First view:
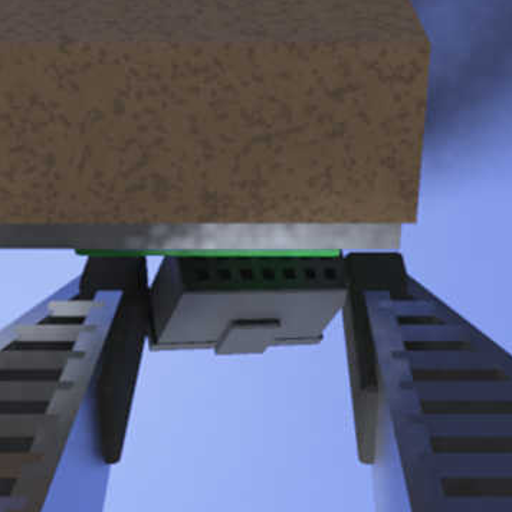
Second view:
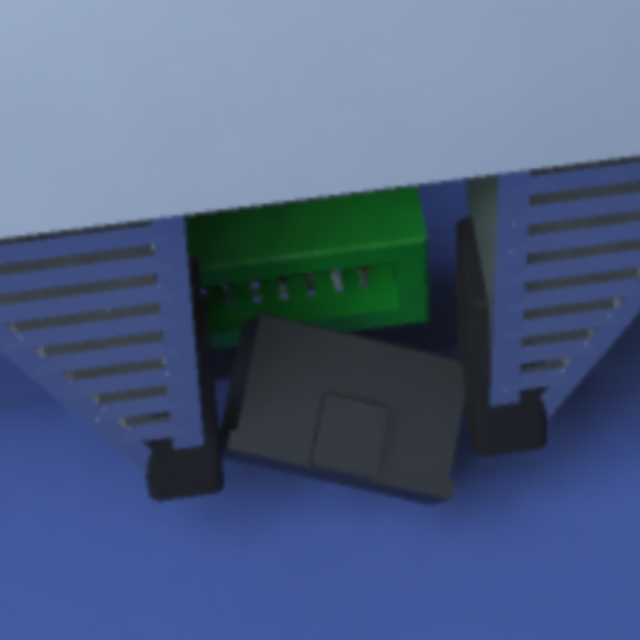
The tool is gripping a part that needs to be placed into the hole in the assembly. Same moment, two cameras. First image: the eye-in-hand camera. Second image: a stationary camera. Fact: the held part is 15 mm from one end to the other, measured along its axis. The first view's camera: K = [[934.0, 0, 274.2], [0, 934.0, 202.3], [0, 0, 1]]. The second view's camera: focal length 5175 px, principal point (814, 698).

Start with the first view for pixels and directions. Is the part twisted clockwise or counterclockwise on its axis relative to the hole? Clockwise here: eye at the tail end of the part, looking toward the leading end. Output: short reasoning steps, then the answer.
Across its leading end, its midline runs from (178, 264) to (347, 263)
Matched to the hole, that would run from (177, 241) to (350, 286)
So it's rolled about 17° clockwise
=> Clockwise
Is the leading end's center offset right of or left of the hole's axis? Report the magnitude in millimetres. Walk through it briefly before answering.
Leading end at (265, 264), hole at (211, 224)
Gap along the axis ≈ 6.1 mm
Pushed straight in, it lands at (265, 222)
Its miss has a component of 54.6 px right
Scale that way ≈ 7.82 px/mm
Offset = 54.6 / 7.82 = 7.0 mm
=> Right, 7.0 mm
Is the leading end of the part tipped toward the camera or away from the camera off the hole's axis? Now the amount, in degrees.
Toward, 26°
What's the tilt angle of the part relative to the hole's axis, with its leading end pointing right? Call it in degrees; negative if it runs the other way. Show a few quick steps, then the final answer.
Leading end at (265, 264)
10 mm back along its center line: (242, 301)
If it were straight, that would be at (266, 327)
The difference has a component of 22.7 px left
At about 7.27 px/mm, that's 22.7 / 7.27 = 3.1 mm
Its tail end leans asin(3.1 / 10) = 18° that way, so its leading end points right
=> +18
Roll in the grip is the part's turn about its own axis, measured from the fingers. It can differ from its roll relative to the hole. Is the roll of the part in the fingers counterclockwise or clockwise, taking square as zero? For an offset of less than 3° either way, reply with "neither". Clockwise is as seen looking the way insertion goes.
Clockwise
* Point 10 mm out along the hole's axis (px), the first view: (213, 291)
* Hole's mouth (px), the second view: (285, 300)
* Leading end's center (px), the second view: (357, 340)
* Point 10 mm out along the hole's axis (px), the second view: (298, 375)
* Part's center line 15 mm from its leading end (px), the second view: (330, 474)
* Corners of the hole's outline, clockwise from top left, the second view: (170, 291), (396, 261), (398, 308), (175, 338)
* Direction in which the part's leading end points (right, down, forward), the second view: [0.18, -0.98, 0.10]
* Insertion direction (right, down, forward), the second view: [-0.19, -0.86, 0.48]
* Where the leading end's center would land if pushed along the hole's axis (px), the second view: (348, 294)
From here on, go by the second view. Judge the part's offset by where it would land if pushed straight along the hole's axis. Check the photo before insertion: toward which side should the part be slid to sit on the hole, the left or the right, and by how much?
The left, 6.9 mm
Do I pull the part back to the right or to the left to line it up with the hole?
left
